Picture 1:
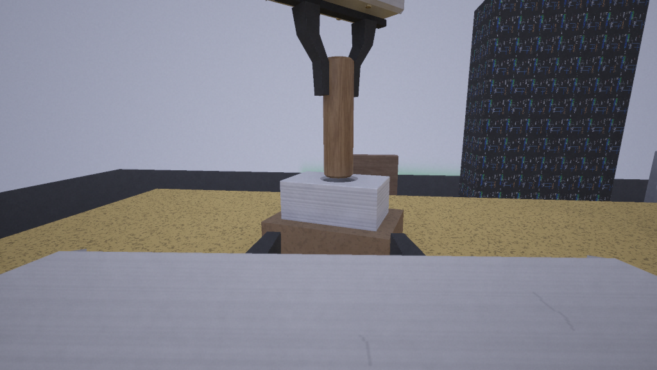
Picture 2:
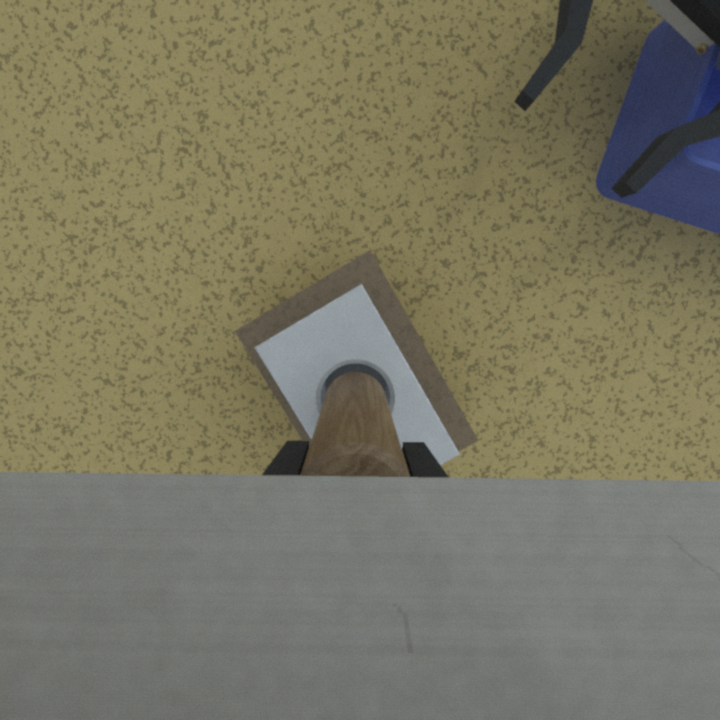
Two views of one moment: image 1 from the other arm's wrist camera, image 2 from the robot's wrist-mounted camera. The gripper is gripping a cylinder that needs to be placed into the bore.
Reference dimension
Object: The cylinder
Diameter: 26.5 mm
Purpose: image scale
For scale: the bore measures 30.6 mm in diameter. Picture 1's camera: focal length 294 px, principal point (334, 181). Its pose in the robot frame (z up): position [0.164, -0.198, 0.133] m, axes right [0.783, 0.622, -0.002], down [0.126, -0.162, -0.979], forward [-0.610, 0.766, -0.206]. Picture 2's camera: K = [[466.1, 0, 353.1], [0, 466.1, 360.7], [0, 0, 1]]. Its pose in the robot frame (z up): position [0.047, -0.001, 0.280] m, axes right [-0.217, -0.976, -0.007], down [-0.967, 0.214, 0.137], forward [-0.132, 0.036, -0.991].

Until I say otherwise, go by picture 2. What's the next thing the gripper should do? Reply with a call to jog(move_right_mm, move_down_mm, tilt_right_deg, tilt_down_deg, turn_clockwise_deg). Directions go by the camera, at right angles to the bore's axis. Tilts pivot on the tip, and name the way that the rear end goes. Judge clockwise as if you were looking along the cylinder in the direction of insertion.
jog(-0.1, -0.7, 0, 0, 0)
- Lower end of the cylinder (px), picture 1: (338, 176)
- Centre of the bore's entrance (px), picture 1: (339, 178)
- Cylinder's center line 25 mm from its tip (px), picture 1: (338, 148)
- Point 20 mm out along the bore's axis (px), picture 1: (339, 156)
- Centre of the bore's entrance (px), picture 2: (355, 398)
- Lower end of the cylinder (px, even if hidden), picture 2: (355, 401)
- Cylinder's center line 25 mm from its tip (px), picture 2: (355, 416)
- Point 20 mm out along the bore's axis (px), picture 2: (355, 409)
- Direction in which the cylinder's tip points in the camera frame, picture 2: [0.00, -0.14, 0.99]
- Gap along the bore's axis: 2.2 mm
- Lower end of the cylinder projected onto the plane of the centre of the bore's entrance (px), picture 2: (355, 400)
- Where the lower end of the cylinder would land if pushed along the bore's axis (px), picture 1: (338, 178)
